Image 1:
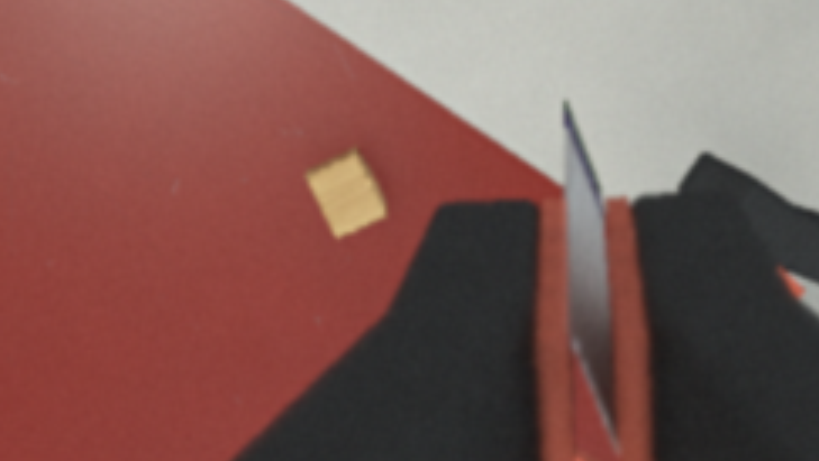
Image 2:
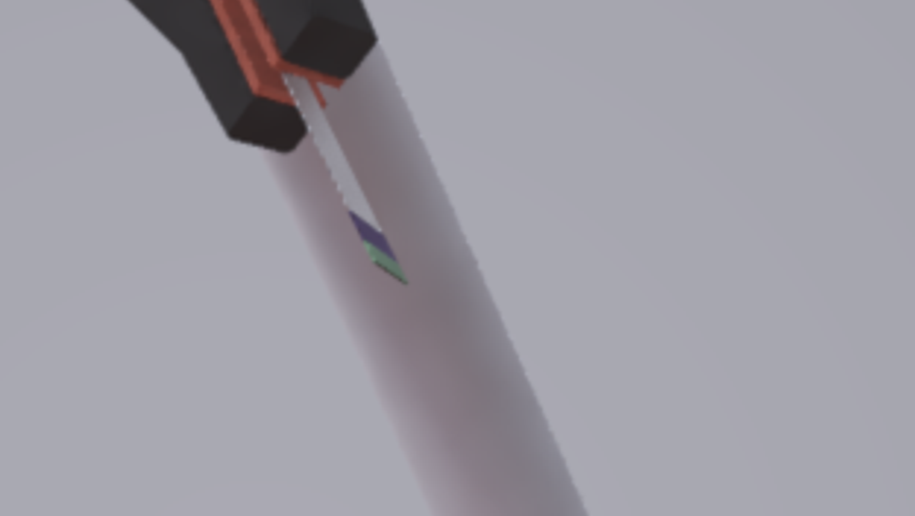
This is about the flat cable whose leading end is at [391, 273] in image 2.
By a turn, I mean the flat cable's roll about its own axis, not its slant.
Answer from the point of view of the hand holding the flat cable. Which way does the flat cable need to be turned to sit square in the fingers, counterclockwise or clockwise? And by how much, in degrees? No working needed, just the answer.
clockwise, 18 degrees

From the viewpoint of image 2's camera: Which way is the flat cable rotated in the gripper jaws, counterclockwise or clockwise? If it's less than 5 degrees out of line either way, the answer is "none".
clockwise

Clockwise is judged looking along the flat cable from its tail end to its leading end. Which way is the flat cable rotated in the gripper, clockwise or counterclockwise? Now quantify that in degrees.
counterclockwise, 18 degrees

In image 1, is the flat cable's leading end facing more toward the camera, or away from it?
away

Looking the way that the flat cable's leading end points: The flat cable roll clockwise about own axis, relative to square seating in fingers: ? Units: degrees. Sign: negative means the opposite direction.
-18
